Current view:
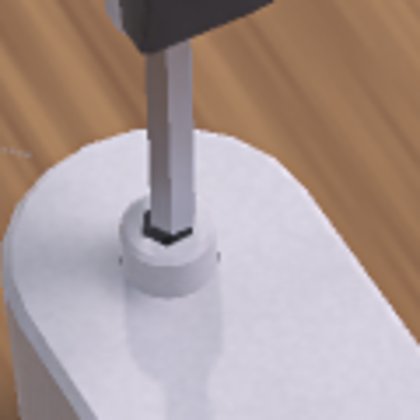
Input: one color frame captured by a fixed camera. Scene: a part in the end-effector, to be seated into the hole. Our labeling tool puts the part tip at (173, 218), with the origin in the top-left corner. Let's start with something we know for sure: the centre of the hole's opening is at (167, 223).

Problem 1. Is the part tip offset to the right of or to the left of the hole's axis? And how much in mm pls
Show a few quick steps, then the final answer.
Leading end at (173, 218), hole at (167, 223)
Gap along the axis ≈ 0.3 mm
Pushed straight in, it lands at (173, 221)
Its miss has a component of 6.3 px right
Scale that way ≈ 15.72 px/mm
Offset = 6.3 / 15.72 = 0.4 mm
Answer: right, 0.4 mm
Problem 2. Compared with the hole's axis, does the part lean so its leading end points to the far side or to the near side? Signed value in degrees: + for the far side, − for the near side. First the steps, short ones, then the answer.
If it were straight, the part would be seen about 37° from end-on
It's seen about 44° from end-on
Its top leans 44 - 37 = 7° to the far side, so its leading end points to the near side
Answer: -7
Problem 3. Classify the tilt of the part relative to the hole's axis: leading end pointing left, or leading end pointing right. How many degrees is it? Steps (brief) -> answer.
Leading end at (173, 218)
10 mm back along its center line: (169, 105)
If it were straight, that would be at (166, 120)
The difference has a component of 4.3 px right
At about 16.29 px/mm, that's 4.3 / 16.29 = 0.3 mm
Its top leans asin(0.3 / 10) = 2° that way, so its leading end points left
Answer: left, 2°
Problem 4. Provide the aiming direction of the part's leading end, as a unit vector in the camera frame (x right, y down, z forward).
[-0.02, 0.64, 0.76]
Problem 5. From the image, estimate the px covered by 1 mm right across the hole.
15.7
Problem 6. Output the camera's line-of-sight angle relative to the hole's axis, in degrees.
37°
